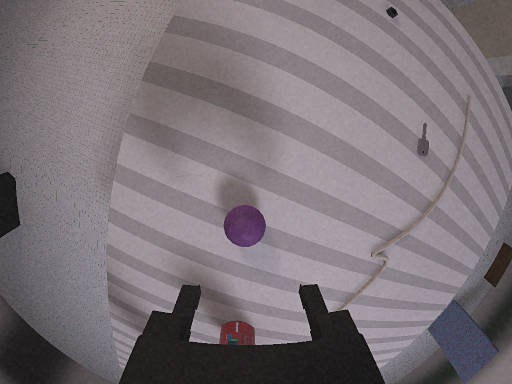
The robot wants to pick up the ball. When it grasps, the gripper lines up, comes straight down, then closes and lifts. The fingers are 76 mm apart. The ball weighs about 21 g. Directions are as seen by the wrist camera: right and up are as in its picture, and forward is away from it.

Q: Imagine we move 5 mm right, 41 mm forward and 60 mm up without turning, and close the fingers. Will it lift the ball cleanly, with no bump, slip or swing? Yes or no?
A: No
